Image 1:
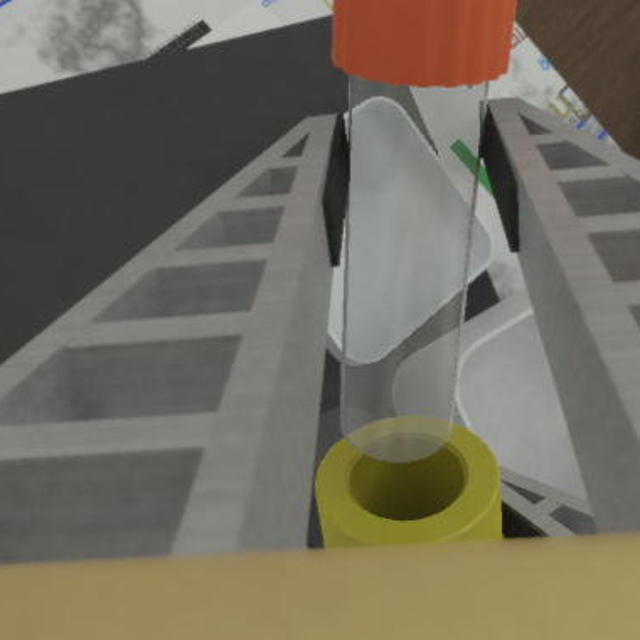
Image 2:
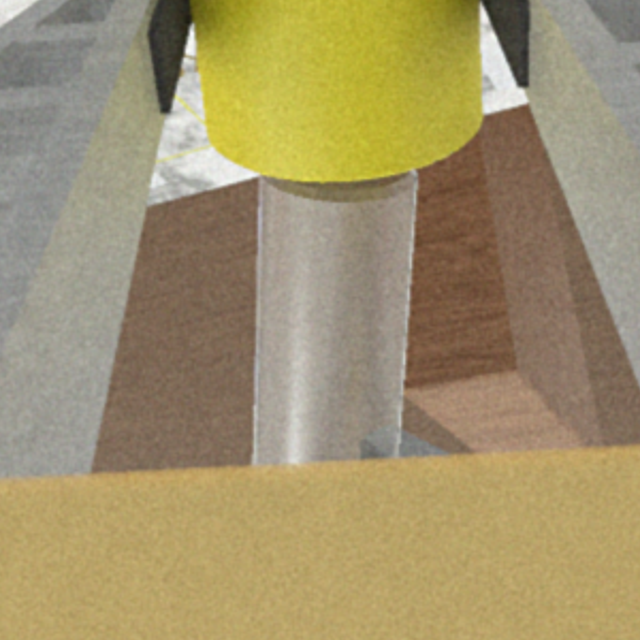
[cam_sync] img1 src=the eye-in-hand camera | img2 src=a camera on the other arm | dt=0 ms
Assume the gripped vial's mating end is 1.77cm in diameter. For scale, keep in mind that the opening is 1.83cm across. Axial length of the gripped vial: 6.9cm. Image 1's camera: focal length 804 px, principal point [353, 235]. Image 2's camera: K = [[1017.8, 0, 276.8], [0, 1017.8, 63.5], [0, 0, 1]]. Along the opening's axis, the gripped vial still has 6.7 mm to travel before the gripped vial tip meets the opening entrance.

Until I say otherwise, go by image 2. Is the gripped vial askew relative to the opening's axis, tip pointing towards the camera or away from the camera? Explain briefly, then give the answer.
Tip at [338, 162]
30 mm back along its center line: [328, 395]
If it were straight, that would be at [355, 382]
The difference has a component of 13.4 px towards the camera
At about 5.38 px/mm, that's 13.4 / 5.38 = 2.5 mm
Its back end leans asin(2.5 / 30) = 5° that way, so its tip points away from the camera
Final answer: away

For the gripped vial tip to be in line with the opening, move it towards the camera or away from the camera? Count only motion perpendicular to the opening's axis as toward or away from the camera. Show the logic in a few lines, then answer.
Image 2: tip at [338, 162], opening at [343, 119]
Image 1: tip at [395, 427], opening at [406, 473]
Let g be the gap along the axis, d the offset away from image 2's camera, and s the offset to the right in image 2
s ≈ -0.9 mm
In image 2 it looks 4.7 mm out along the axis: 0.91 g - 0.4 d = 4.7
In image 1 it looks 7.2 mm out along the axis: 0.73 g + 0.59 d - 0.34 s = 7.2
Solving: g = 6.7 mm, d = 3.4 mm
Final answer: towards

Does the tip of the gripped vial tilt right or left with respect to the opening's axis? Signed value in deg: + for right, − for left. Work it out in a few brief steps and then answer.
Tip at [338, 162]
30 mm back along its center line: [328, 395]
If it were straight, that would be at [355, 382]
The difference has a component of 27.8 px left
At about 8.25 px/mm, that's 27.8 / 8.25 = 3.4 mm
Its back end leans asin(3.4 / 30) = 7° that way, so its tip points right
Final answer: 7

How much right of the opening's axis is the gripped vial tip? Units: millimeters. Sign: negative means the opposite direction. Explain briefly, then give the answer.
Tip at [338, 162], opening at [343, 119]
Gap along the axis ≈ 6.7 mm
Pushed straight in, it lands at [334, 108]
Its miss has a component of 8.0 px left
Scale that way ≈ 9.25 px/mm
Offset = 8.0 / 9.25 = 0.9 mm
Final answer: -0.9
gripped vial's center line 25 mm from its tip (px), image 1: [404, 291]
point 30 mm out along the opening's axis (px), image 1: [389, 312]
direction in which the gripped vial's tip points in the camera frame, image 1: [-0.03, 0.89, 0.45]
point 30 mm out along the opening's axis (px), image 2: [360, 354]
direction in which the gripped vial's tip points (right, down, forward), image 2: [0.02, -0.96, -0.27]
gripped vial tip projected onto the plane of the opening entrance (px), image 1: [399, 459]

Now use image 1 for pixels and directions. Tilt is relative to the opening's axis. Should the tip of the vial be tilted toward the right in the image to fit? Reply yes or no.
yes

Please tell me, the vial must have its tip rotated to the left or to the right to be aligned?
To the right.
